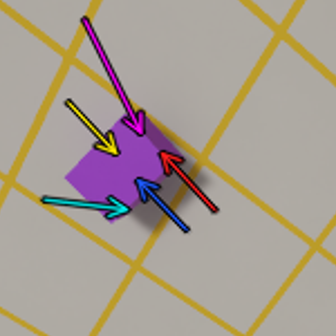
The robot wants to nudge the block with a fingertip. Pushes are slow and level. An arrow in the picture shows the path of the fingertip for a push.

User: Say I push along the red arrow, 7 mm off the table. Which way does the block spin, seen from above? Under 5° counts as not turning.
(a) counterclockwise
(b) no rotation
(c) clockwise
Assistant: a
